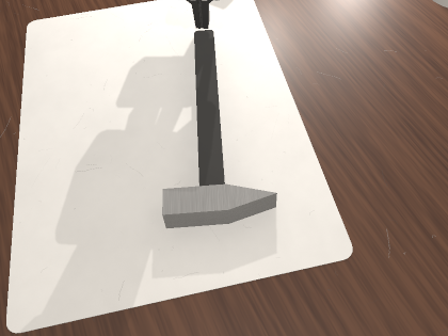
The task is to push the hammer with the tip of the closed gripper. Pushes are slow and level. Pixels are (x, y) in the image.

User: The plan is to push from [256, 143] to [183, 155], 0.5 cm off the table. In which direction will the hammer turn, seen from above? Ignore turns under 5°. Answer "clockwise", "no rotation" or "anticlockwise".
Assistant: anticlockwise
